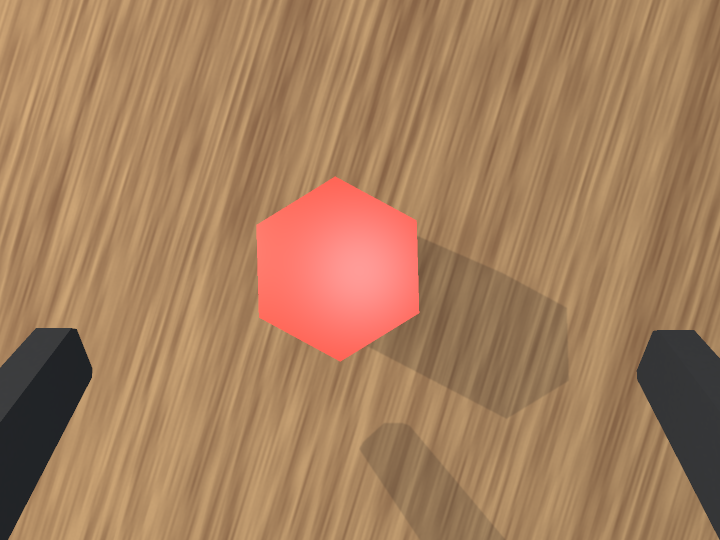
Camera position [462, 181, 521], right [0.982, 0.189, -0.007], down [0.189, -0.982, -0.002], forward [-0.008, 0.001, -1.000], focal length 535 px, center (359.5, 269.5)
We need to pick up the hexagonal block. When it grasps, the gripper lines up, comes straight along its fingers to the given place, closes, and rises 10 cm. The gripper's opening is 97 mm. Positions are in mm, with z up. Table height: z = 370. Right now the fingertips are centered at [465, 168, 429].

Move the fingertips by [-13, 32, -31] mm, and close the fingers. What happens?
It's held firmly, and lifts cleanly.

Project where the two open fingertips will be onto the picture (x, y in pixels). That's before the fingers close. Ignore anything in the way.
[127, 183] and [544, 184]
